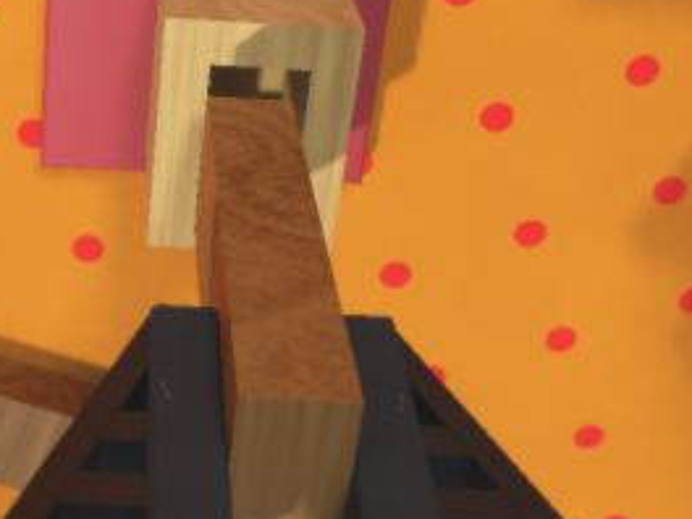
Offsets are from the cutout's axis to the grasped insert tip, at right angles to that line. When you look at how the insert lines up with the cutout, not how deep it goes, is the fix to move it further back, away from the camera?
Yes
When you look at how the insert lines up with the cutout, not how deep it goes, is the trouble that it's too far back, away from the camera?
No
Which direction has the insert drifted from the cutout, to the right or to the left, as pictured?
It has drifted to the left.
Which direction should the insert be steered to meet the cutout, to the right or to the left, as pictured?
It should be steered to the right.
